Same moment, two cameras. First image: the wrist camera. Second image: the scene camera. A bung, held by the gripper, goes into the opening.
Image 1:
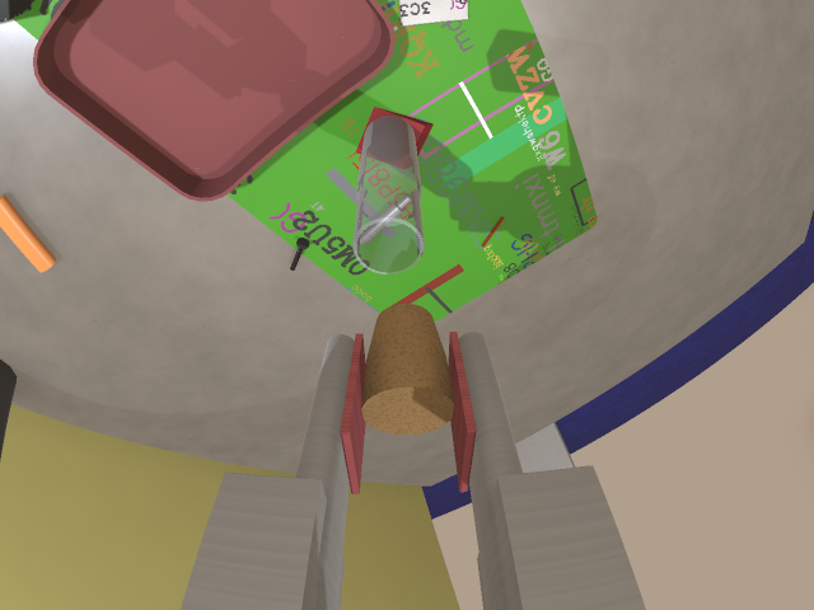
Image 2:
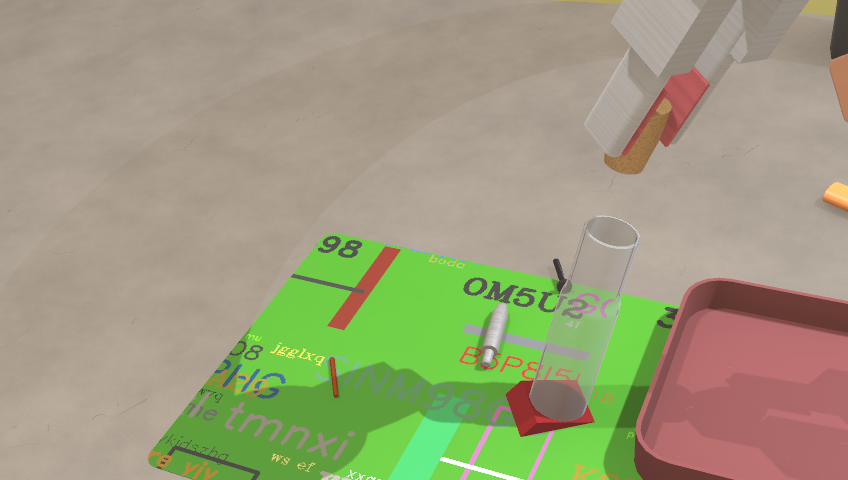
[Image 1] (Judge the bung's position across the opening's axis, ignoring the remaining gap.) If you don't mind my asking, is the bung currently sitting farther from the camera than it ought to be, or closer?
farther

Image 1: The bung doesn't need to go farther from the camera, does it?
No, it doesn't.

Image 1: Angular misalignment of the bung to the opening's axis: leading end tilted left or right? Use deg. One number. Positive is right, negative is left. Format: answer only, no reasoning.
0.0
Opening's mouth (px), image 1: x=388, y=248
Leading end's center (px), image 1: x=405, y=324
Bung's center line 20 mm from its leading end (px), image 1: x=406, y=372
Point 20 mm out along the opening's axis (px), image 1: x=388, y=281
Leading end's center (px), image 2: x=623, y=163
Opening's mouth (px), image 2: x=612, y=231
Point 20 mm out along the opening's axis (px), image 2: x=623, y=197
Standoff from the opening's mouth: 39.6 mm
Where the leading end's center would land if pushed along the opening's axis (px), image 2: x=601, y=231
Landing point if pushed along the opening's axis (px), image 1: x=402, y=251
